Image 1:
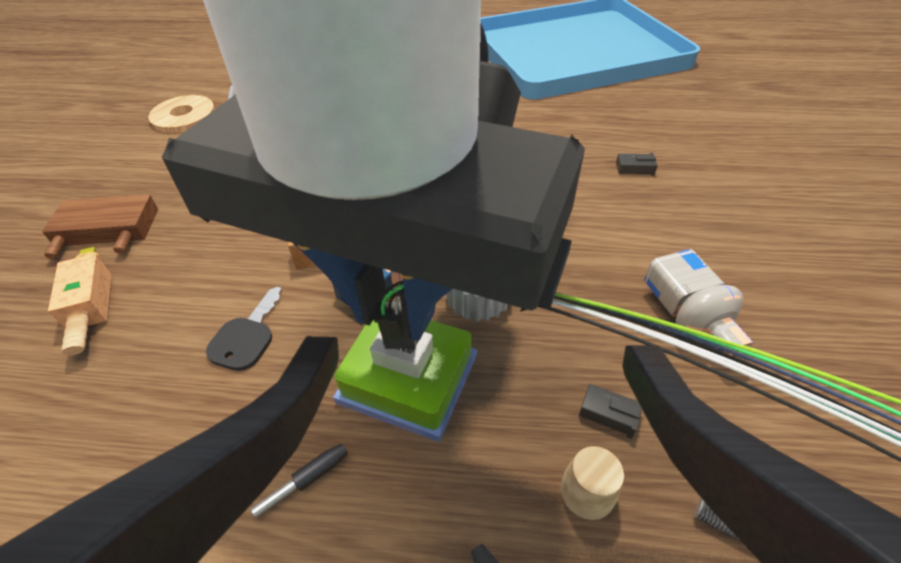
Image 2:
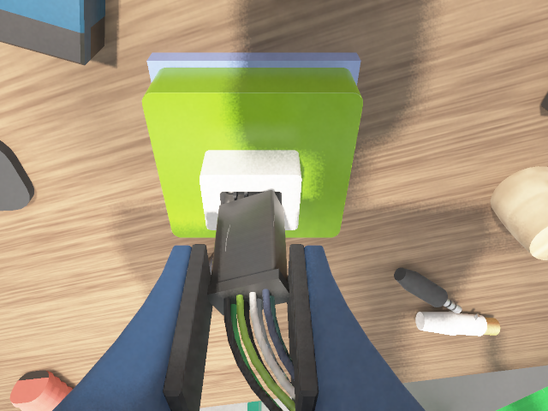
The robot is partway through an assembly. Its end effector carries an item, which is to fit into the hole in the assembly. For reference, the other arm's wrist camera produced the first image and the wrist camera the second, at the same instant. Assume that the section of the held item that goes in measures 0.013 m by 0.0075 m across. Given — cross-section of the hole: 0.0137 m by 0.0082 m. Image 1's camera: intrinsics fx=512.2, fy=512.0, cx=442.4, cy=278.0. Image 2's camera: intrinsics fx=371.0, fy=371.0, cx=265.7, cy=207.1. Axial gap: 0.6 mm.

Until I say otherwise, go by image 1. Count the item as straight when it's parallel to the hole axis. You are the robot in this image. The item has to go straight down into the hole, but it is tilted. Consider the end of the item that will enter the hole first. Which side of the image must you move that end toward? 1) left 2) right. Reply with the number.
1

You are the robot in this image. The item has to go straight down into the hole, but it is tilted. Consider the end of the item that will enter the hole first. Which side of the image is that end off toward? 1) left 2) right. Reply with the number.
2

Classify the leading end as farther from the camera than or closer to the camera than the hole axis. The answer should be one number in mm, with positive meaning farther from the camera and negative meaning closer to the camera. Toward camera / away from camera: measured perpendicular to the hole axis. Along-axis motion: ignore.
-0.1
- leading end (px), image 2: [251, 207]
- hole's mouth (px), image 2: [251, 205]
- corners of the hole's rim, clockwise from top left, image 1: [390, 329], [420, 339], [412, 354], [381, 344]
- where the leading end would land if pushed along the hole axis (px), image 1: [401, 342]
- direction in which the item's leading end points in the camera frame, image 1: [0.06, 0.61, 0.79]
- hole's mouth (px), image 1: [401, 341]

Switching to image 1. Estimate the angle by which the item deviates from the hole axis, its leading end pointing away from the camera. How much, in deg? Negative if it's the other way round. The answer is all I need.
5

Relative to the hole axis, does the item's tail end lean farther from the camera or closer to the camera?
closer
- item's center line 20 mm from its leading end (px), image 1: [394, 314]

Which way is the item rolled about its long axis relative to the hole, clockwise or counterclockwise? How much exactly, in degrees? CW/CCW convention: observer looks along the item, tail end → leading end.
counterclockwise, 22 deg
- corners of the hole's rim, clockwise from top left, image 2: [219, 191], [282, 191], [281, 218], [222, 218]
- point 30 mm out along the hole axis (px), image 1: [393, 293]

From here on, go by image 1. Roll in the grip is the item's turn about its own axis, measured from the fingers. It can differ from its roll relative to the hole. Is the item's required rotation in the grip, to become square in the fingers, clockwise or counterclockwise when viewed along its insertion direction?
Clockwise

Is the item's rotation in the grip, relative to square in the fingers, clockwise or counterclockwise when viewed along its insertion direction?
Counterclockwise
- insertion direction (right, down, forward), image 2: [0.00, -0.66, 0.75]
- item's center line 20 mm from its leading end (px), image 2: [249, 286]
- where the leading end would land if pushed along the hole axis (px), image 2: [251, 205]
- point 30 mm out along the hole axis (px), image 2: [245, 326]
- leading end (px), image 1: [400, 341]
